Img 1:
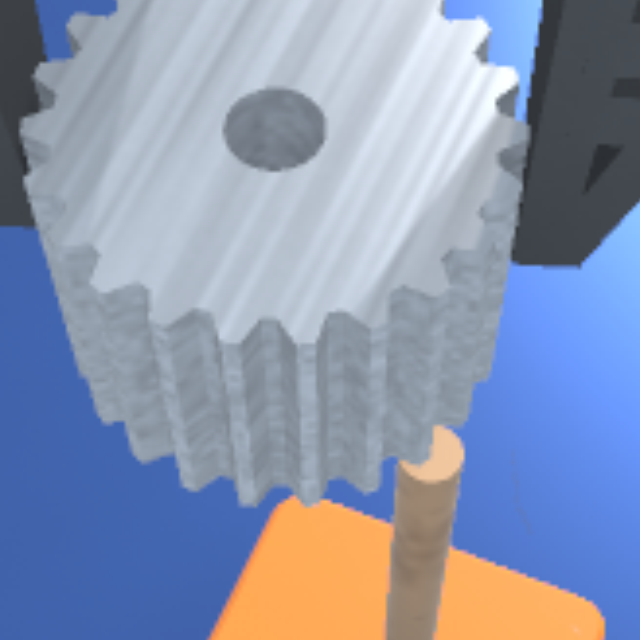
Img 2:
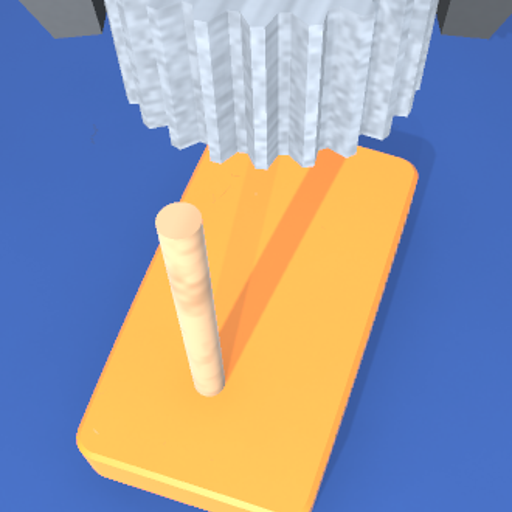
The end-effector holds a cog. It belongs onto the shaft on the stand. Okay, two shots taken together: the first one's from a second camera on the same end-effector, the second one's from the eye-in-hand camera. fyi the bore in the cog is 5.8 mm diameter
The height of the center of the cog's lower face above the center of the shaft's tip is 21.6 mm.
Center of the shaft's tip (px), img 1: x=431, y=452
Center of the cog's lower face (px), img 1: x=285, y=320
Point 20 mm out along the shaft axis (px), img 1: x=449, y=293
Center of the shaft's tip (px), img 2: x=178, y=220
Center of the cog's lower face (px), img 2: x=271, y=60
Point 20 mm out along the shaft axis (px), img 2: x=156, y=105
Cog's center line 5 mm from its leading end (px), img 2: x=271, y=23
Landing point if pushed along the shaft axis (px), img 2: x=272, y=189
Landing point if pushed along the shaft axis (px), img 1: x=294, y=489

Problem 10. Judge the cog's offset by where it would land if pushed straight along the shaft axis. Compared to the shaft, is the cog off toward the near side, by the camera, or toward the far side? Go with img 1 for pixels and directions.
Toward the near side, 3.9 mm.

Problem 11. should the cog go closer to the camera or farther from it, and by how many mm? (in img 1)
farther from the camera, 3.9 mm

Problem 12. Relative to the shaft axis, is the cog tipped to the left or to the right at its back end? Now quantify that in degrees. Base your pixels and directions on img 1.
0°

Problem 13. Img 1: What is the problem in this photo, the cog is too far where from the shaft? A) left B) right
A

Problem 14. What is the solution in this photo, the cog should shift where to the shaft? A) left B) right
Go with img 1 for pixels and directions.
B
